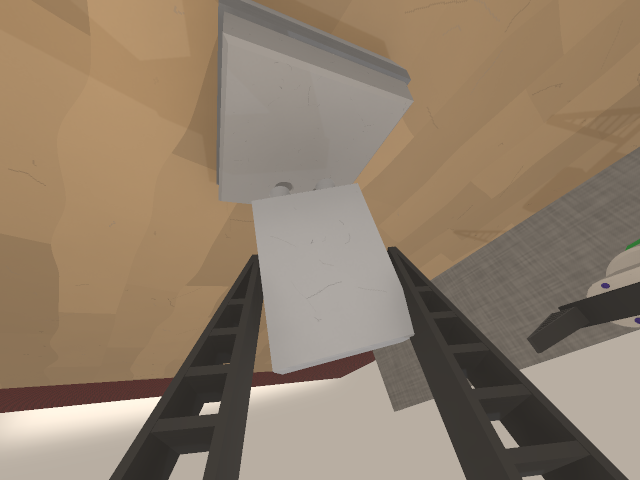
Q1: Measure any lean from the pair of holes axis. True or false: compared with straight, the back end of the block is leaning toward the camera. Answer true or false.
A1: true

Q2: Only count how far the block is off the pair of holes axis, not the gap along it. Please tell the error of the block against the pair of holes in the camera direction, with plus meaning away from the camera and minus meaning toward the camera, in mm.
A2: -19.8 mm

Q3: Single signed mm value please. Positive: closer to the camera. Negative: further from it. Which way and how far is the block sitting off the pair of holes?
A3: 19.8

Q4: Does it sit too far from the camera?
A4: No.

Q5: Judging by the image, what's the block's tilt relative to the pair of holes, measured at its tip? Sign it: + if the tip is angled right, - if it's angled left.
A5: -6°

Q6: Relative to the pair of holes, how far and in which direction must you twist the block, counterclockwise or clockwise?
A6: Twist it 20° clockwise.

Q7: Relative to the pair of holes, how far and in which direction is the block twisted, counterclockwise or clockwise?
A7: It's twisted 20° counterclockwise.

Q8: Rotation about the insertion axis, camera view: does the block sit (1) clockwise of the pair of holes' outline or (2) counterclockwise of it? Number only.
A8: 2
